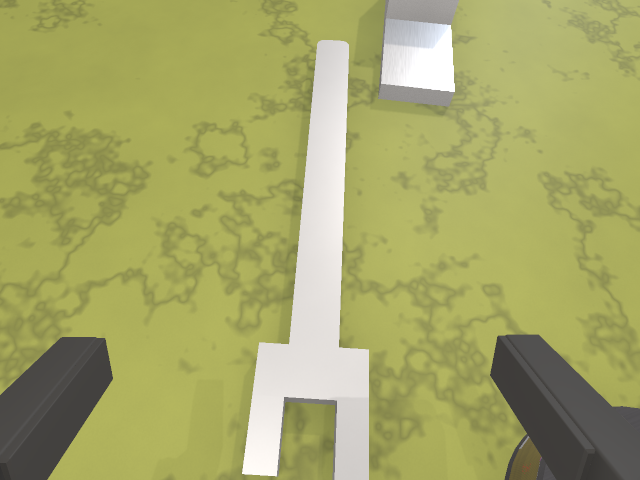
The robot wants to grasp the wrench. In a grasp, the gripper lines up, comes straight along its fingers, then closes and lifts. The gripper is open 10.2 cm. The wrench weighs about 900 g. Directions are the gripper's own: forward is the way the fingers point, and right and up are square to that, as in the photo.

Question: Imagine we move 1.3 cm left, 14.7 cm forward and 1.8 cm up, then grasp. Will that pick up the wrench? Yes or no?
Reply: No

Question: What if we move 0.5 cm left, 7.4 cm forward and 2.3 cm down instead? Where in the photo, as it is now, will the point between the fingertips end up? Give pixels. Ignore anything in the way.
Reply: (292, 299)

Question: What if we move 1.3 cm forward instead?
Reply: (304, 328)
